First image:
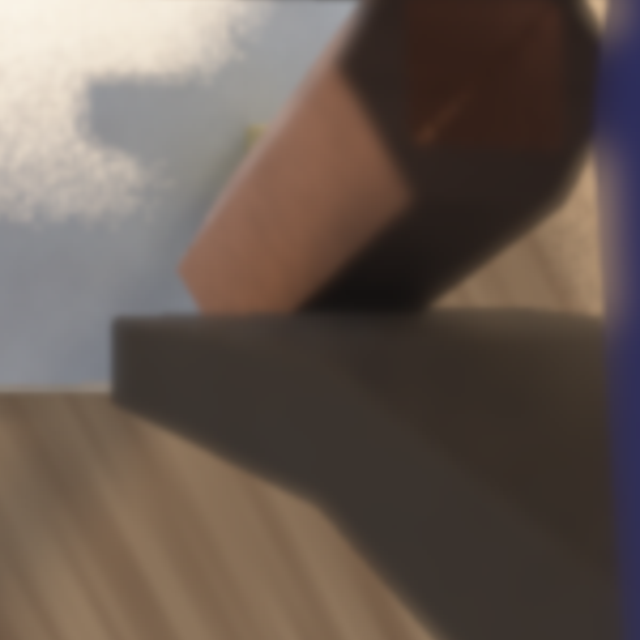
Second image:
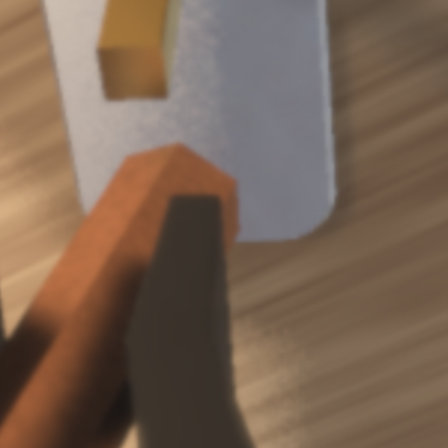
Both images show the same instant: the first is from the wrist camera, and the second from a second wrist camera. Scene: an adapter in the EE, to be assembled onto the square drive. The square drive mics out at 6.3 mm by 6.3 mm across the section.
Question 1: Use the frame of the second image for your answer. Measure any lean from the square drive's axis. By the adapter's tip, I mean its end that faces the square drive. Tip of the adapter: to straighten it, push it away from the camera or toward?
Away
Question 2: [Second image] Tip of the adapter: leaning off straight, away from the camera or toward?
Toward
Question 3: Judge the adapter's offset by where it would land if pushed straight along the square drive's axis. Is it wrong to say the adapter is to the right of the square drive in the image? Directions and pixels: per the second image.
No
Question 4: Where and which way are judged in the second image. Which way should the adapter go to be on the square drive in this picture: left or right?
left
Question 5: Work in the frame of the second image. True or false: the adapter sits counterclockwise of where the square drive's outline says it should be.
False.
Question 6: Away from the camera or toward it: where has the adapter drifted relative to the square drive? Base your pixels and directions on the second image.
Away from it
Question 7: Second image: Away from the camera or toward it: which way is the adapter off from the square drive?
away
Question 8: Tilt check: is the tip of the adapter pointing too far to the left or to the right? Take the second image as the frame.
right
